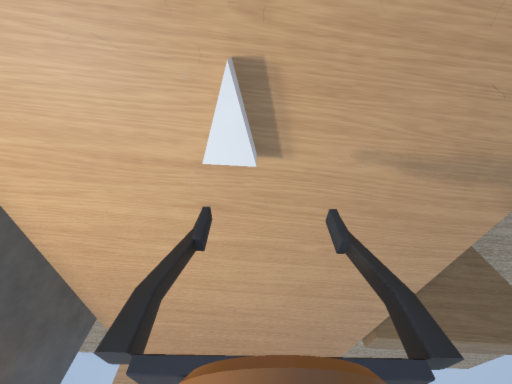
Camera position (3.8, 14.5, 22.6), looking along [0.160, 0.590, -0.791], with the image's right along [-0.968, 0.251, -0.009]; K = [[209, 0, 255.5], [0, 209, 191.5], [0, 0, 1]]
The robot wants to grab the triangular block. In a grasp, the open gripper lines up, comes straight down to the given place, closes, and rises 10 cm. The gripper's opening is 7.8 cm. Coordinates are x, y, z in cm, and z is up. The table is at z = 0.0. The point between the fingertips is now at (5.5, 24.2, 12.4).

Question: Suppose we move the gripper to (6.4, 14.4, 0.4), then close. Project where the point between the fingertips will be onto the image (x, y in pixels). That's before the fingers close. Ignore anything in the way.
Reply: (228, 38)

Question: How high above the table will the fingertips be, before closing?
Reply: 0.4 cm

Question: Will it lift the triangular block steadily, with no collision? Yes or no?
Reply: No

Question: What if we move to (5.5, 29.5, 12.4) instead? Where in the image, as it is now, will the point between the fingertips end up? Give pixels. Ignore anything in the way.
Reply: (283, 259)

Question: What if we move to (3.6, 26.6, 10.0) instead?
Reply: (297, 210)
